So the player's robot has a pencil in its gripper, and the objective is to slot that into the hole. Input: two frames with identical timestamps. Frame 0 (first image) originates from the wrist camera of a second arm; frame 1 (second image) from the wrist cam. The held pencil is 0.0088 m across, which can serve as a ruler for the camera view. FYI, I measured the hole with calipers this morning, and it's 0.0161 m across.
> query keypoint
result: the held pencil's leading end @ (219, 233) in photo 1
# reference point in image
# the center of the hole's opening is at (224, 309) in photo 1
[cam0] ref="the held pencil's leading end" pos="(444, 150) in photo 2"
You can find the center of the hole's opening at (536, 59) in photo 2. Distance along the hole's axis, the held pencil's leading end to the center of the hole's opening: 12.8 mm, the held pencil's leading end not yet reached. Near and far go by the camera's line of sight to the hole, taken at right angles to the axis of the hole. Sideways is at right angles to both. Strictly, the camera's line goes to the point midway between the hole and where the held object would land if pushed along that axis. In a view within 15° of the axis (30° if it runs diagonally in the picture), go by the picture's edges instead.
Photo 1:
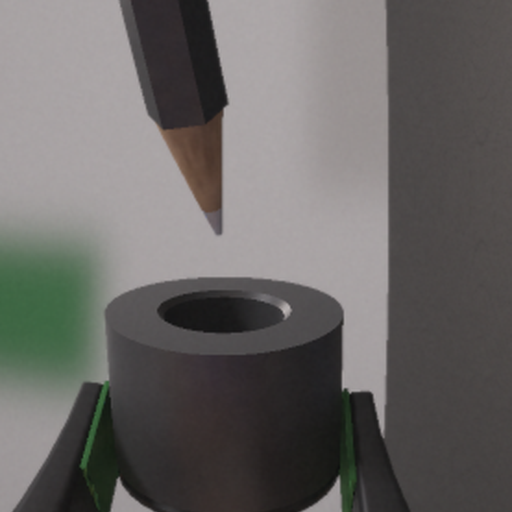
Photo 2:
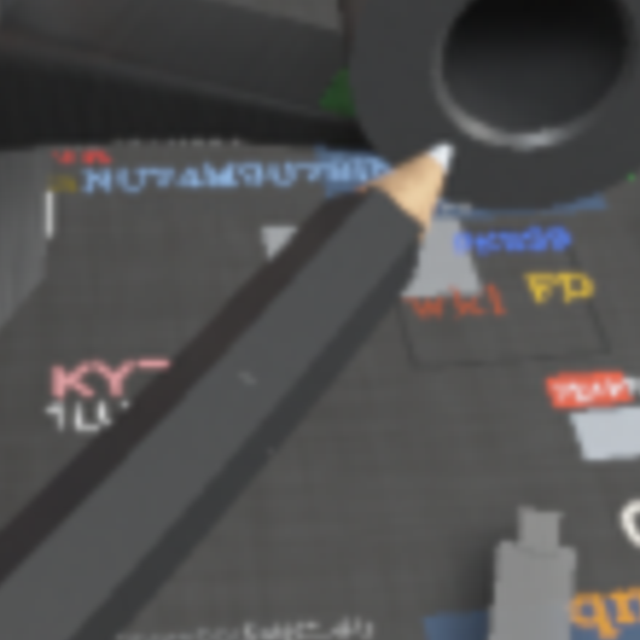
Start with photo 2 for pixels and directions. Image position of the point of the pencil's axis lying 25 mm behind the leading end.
(328, 287)

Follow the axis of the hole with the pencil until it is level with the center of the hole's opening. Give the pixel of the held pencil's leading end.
(426, 63)

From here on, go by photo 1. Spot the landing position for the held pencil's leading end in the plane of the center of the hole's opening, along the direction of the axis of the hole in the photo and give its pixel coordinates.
(220, 334)

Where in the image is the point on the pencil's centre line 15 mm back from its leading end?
(191, 124)

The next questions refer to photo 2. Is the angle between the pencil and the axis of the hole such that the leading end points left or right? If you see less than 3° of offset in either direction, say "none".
Right

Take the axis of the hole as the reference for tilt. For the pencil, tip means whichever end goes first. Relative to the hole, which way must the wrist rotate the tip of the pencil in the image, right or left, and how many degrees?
Left, 22 degrees

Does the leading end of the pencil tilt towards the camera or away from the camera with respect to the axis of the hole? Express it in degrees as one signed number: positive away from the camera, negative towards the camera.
18

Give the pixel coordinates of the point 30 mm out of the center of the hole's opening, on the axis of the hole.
(598, 280)

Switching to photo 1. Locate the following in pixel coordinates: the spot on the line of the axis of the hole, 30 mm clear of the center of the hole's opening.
(222, 86)

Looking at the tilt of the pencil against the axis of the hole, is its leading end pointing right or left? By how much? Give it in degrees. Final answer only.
11° right

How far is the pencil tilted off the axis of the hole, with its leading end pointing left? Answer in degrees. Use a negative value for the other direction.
-11
